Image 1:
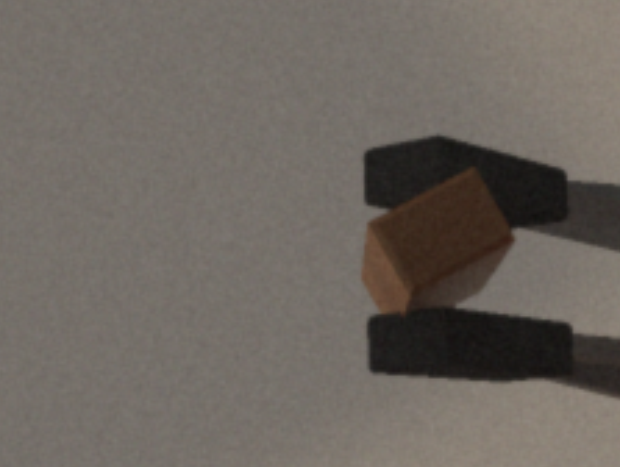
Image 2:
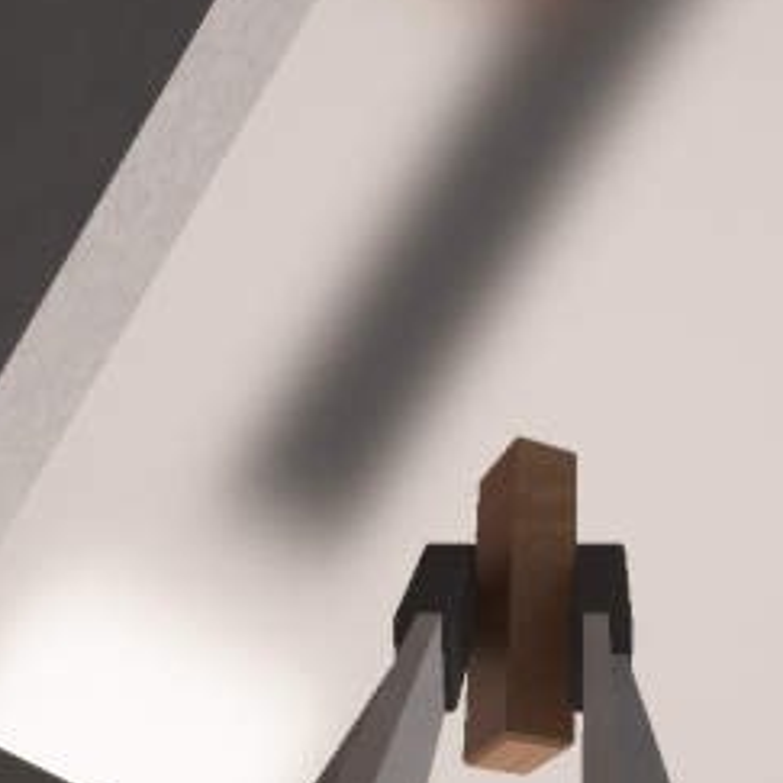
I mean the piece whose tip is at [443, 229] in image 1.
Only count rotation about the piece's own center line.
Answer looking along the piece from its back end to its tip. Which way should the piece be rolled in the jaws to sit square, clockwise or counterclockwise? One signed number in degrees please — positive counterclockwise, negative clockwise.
28
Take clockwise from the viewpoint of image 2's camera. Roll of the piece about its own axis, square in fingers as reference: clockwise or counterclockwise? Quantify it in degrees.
clockwise, 28°
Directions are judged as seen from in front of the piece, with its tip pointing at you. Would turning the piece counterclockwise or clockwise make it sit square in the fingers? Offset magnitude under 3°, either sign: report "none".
clockwise
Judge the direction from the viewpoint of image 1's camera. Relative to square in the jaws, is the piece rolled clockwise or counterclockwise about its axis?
counterclockwise
